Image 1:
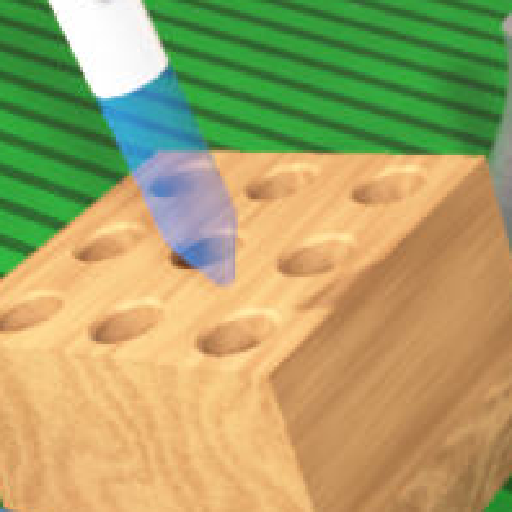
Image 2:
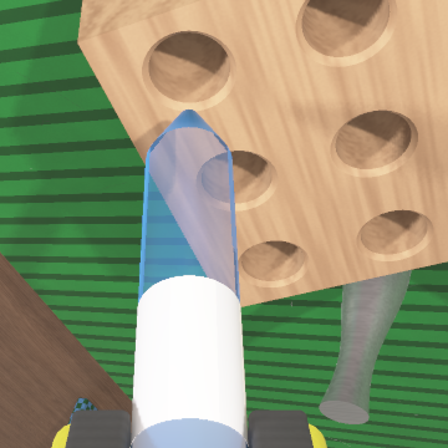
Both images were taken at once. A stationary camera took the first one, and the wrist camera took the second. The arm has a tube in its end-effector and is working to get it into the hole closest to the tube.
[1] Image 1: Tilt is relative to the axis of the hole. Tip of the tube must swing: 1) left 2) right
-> 1
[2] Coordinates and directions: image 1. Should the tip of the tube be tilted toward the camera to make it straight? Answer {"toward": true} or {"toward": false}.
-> {"toward": true}
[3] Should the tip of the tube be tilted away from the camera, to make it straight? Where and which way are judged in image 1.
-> No
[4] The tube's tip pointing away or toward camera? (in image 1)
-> away
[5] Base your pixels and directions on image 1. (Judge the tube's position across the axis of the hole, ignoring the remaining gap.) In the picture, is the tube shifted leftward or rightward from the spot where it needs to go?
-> It's shifted rightward.
